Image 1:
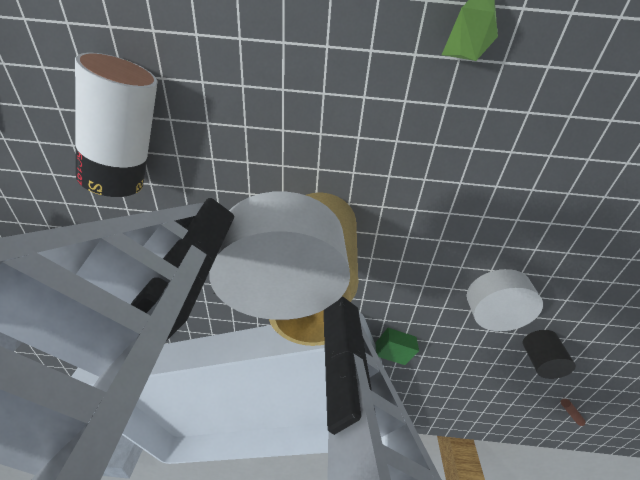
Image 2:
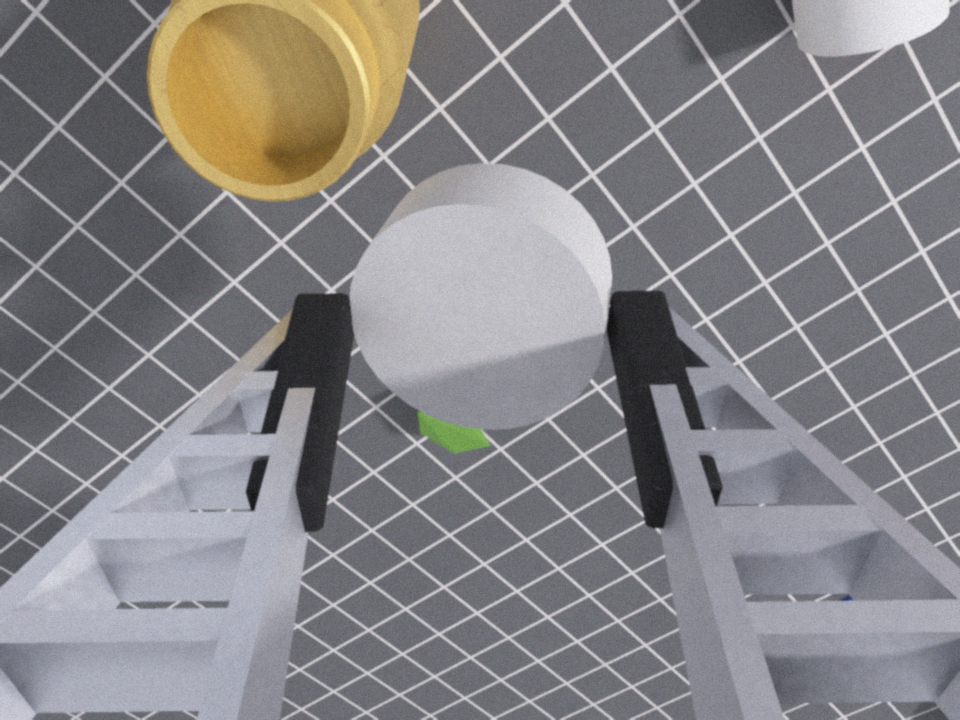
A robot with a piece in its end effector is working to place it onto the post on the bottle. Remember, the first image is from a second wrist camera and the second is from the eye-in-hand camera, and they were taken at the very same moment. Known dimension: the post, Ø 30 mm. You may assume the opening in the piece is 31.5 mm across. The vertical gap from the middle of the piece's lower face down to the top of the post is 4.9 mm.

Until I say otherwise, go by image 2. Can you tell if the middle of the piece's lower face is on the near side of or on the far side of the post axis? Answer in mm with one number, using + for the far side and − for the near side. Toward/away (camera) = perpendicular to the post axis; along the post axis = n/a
15
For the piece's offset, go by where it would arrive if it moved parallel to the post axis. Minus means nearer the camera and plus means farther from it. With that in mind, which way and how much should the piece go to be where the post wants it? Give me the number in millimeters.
-15 mm
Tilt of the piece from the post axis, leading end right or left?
right
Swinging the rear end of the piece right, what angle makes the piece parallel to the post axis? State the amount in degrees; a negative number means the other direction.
11
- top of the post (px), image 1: [308, 321]
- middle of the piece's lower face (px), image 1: [282, 240]
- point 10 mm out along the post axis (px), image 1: [305, 344]
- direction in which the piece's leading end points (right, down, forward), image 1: [-0.07, -0.70, 0.71]
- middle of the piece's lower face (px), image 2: [493, 275]
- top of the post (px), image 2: [258, 100]
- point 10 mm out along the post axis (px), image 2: [241, 123]
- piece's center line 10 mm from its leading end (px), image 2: [480, 309]
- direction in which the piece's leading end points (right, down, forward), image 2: [0.19, -0.54, 0.82]
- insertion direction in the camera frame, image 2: [-0.01, -0.56, 0.83]
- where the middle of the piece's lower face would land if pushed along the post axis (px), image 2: [492, 260]
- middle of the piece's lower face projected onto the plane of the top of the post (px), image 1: [284, 230]
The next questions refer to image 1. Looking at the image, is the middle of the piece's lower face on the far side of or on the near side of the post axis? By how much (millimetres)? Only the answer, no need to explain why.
38 mm to the near side
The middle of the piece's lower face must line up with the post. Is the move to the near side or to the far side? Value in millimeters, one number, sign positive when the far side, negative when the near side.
38
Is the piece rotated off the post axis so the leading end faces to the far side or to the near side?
near side
